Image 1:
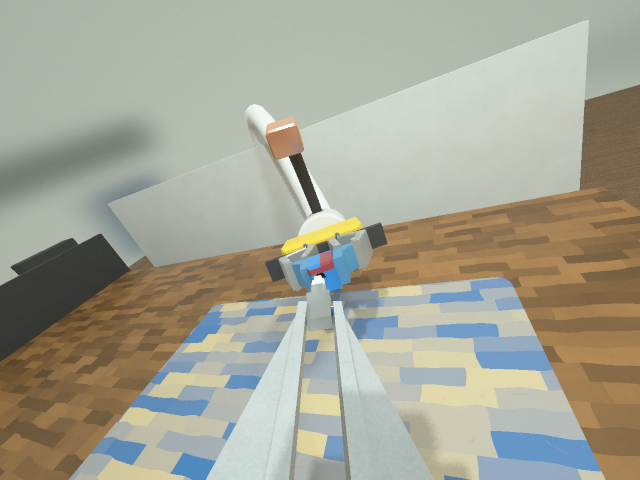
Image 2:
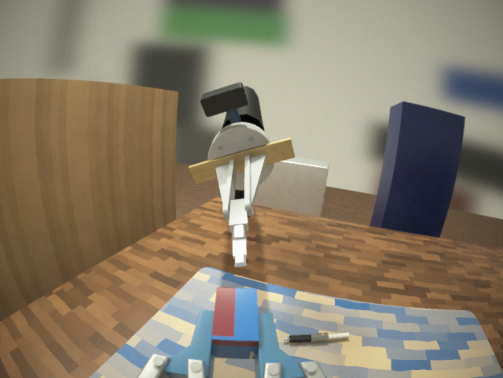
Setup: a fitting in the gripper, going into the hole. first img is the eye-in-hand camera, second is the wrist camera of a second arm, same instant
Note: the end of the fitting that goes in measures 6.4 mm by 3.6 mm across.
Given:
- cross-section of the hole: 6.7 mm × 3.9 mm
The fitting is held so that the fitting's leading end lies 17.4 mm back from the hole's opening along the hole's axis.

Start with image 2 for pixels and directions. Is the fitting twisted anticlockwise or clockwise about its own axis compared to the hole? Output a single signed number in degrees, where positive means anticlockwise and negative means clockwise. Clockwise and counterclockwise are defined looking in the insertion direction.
-10
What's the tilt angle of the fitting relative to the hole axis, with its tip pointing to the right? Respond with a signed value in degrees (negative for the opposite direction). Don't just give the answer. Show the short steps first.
Tip at [240, 264]
50 mm back along its center line: [238, 210]
If it were straight, that would be at [241, 211]
The difference has a component of 3.1 px to the left
At about 1.41 px/mm, that's 3.1 / 1.41 = 2.2 mm
Its rear end leans asin(2.2 / 50) = 3° that way, so its tip points to the right
Answer: +3
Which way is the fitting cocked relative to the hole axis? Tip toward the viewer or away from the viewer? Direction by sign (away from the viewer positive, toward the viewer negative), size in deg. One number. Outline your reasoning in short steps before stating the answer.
Tip at [240, 264]
50 mm back along its center line: [238, 210]
If it were straight, that would be at [241, 211]
The difference has a component of 1.0 px toward the viewer
At about 1.15 px/mm, that's 1.0 / 1.15 = 0.9 mm
Its rear end leans asin(0.9 / 50) = 1° that way, so its tip points away from the viewer
Answer: +1
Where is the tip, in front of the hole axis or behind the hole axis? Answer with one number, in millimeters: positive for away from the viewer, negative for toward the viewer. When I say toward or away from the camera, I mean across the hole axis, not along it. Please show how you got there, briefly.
Image 2: tip at [240, 264], hole at [239, 295]
Image 1: tip at [318, 278], hole at [320, 276]
Let g be the gap along the axis, d the offset away from image 2's camera, and s the offset to the right in image 2
s ≈ -0.1 mm
In image 2 it looks 17.0 mm out along the axis: 0.82 g - 0.57 d = 17.0
In image 1 it looks 1.6 mm out along the axis: 0.33 g + 0.88 d + 0.34 s = 1.6
Solving: g = 17.5 mm, d = -4.7 mm
Answer: -4.7
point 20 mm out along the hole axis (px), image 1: [320, 286]
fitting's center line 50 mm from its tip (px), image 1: [319, 312]
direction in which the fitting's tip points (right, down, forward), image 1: [-0.02, -0.17, 0.98]
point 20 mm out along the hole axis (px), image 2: [240, 266]
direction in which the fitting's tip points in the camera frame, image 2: [0.06, 0.51, -0.86]
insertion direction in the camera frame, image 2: [0.02, 0.50, -0.87]
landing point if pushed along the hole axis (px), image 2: [239, 289]
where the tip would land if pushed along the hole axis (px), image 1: [318, 269]
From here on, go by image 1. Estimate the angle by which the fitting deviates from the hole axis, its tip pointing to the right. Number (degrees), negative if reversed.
-2
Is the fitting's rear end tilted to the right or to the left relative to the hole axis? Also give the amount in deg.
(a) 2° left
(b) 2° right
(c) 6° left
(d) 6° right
b
